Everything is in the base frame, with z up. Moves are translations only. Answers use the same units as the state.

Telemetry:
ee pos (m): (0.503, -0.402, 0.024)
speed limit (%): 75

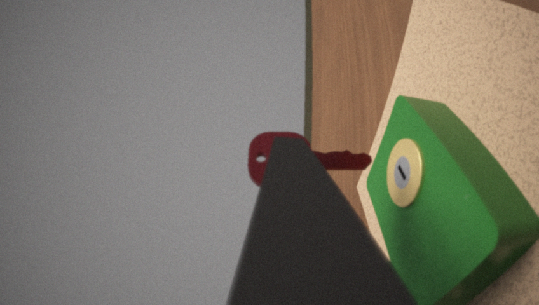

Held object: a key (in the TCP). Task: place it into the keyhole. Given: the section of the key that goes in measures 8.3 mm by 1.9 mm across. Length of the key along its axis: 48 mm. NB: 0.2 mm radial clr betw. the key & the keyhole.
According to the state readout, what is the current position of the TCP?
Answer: (0.503, -0.402, 0.024)
